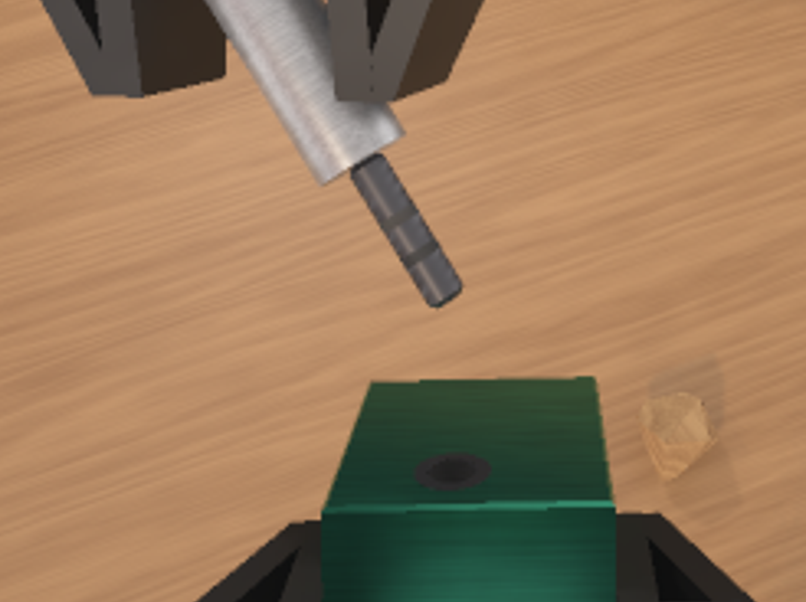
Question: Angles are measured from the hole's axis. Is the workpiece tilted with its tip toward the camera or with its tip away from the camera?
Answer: It's tilted 12° with its tip toward the camera.
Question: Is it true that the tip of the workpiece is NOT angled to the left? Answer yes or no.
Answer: yes
